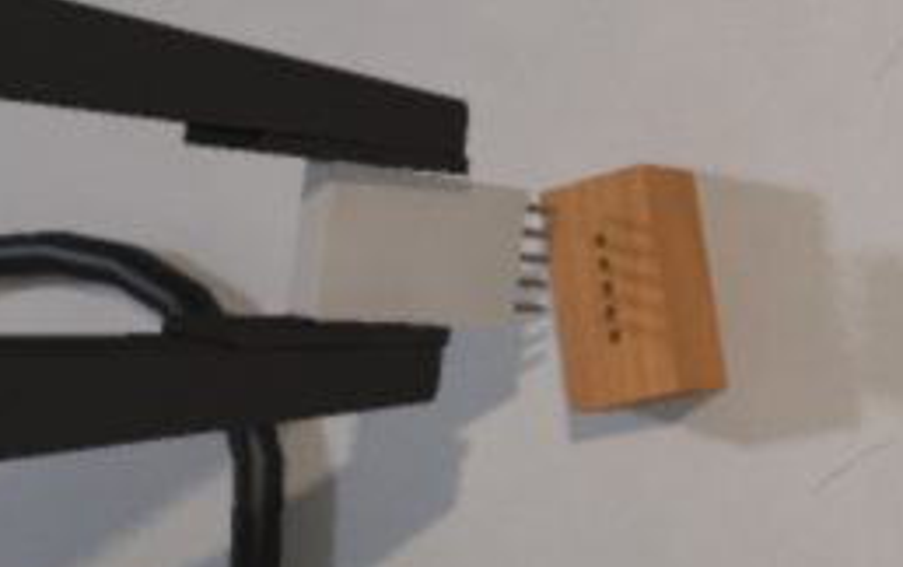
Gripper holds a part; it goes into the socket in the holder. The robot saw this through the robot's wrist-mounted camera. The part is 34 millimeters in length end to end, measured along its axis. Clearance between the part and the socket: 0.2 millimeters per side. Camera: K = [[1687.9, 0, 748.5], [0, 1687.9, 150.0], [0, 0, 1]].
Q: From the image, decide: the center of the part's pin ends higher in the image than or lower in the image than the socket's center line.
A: higher
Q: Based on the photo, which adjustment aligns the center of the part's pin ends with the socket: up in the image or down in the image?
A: down
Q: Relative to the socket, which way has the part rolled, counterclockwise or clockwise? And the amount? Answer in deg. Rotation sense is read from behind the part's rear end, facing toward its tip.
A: clockwise, 17.9 degrees
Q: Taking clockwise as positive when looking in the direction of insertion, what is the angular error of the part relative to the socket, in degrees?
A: 17.9°
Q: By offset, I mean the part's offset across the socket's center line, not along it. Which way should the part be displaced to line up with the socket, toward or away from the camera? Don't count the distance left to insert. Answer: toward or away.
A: toward
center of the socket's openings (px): [606, 288]
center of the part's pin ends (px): [547, 259]
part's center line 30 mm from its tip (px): [341, 240]
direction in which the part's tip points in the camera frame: [0.50, 0.11, 0.86]
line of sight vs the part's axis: 37.3 degrees
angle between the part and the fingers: 1.3 degrees
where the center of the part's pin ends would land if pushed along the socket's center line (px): [565, 260]
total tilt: 1.4 degrees
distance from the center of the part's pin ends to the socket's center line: 6.0 mm
